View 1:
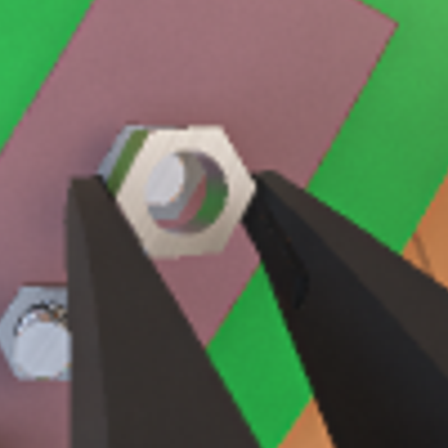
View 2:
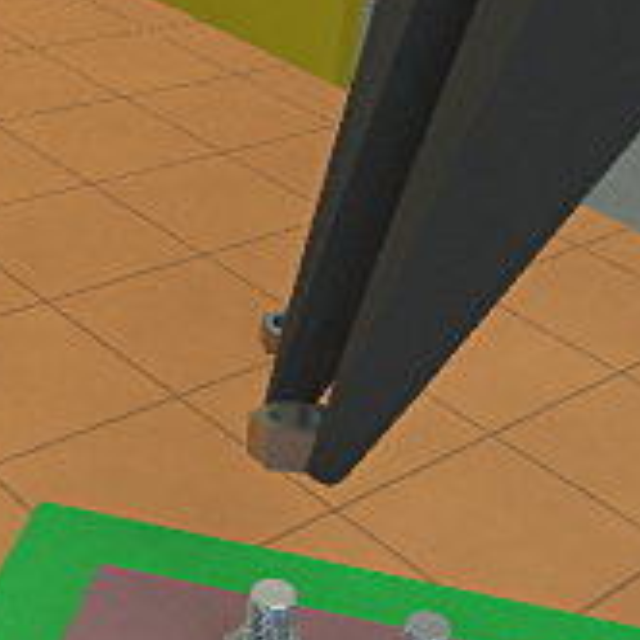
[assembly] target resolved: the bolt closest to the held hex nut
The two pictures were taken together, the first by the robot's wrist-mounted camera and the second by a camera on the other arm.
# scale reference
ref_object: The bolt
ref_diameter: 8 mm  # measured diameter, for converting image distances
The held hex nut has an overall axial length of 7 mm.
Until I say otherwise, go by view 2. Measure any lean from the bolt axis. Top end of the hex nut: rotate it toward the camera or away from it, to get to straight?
Toward

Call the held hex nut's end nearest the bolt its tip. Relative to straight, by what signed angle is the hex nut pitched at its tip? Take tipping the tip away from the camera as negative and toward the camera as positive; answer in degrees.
+13°
